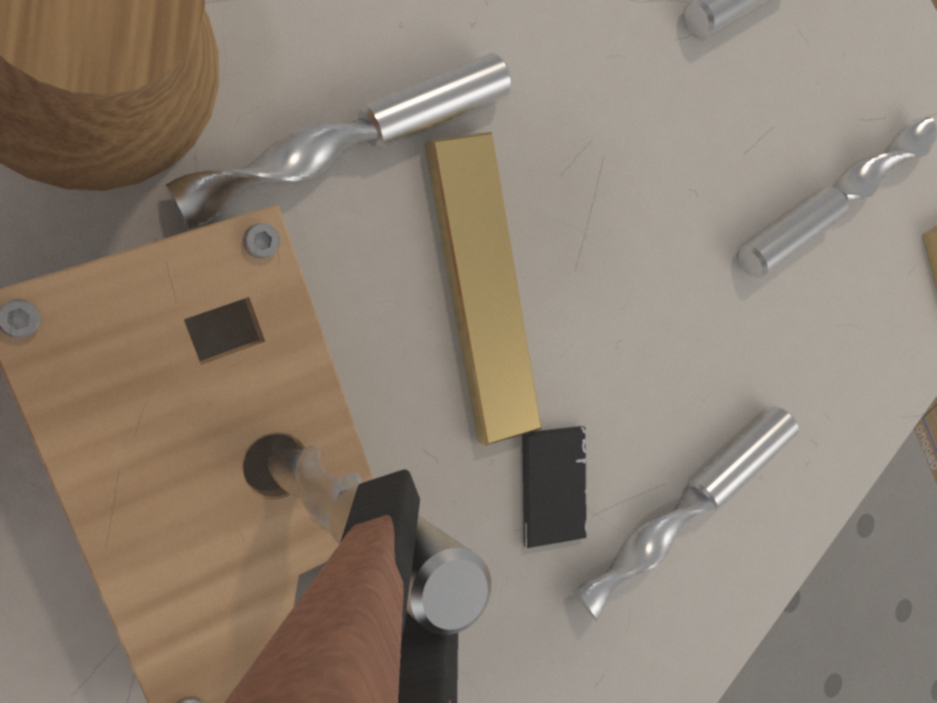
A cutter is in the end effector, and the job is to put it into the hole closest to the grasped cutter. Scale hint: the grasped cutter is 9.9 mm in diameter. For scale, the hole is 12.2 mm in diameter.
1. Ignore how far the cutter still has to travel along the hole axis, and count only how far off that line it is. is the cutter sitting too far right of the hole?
yes
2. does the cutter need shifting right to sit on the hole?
no
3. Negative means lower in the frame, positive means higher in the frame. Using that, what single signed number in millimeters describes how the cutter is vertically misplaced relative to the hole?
+0.7 mm
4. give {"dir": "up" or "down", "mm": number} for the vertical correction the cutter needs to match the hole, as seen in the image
{"dir": "down", "mm": 0.7}
